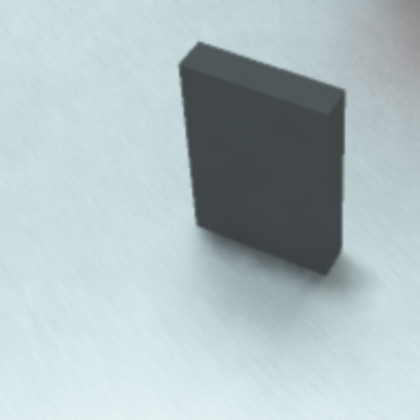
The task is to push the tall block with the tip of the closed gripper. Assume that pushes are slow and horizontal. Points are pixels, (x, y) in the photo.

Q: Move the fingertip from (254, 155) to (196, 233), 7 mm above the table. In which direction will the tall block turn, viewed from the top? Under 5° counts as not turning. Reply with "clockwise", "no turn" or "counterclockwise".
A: counterclockwise
